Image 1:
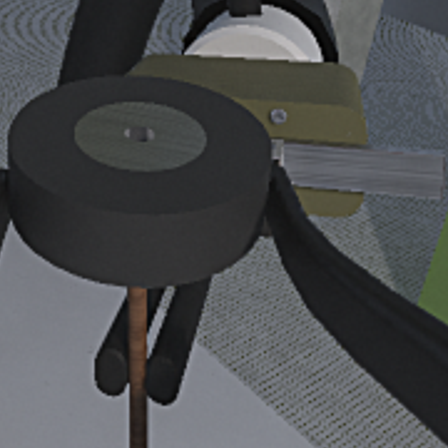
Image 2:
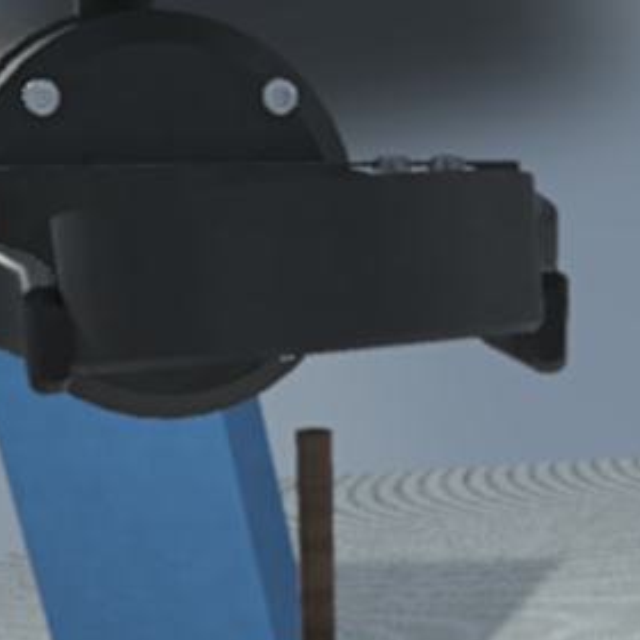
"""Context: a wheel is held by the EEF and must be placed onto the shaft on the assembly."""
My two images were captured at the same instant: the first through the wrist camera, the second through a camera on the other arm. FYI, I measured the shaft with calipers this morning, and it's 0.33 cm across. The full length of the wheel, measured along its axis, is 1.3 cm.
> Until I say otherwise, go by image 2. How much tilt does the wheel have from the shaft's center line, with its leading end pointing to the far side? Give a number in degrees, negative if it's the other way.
-8

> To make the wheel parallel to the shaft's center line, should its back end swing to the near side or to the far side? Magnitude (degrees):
near side, 8 degrees

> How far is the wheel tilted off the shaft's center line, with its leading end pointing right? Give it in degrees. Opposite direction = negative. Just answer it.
+5

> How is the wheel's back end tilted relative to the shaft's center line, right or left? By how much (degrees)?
left, 5 degrees

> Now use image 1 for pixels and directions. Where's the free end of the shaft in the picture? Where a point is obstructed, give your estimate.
x=136, y=237

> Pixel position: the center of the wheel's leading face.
x=136, y=202

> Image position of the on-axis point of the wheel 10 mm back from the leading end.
x=139, y=150

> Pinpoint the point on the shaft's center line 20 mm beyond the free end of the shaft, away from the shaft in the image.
x=135, y=125

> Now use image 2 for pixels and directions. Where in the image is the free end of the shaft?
x=313, y=431

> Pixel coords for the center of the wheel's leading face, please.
x=309, y=351

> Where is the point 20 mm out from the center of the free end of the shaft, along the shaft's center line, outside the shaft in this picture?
x=309, y=198

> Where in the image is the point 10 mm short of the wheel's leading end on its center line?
x=297, y=235

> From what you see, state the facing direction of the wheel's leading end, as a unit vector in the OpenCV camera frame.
[0.09, 0.97, 0.21]

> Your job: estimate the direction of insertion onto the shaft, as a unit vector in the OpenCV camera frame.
[0.00, 0.94, 0.34]

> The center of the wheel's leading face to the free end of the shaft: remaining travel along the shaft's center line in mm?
6.9 mm

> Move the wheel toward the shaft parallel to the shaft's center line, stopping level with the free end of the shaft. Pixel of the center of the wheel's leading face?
x=311, y=429

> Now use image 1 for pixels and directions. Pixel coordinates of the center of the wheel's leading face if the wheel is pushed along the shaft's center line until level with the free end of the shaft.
x=136, y=240
